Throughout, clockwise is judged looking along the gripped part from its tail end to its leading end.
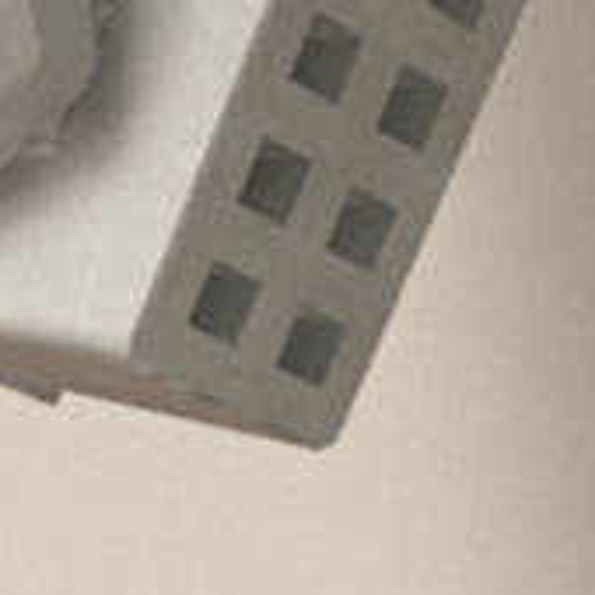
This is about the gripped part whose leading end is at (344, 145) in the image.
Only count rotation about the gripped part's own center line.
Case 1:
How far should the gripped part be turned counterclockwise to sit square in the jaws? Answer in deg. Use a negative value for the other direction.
-14
